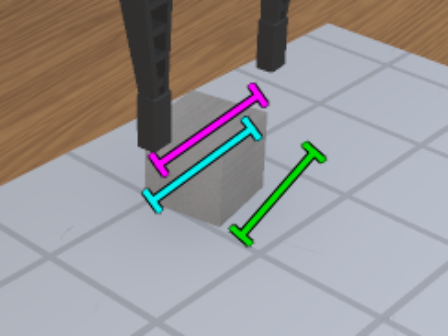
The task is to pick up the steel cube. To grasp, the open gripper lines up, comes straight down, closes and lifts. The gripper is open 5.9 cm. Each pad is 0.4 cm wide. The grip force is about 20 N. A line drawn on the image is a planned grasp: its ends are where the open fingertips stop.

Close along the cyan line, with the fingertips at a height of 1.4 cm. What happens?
It's held firmly, and lifts cleanly.
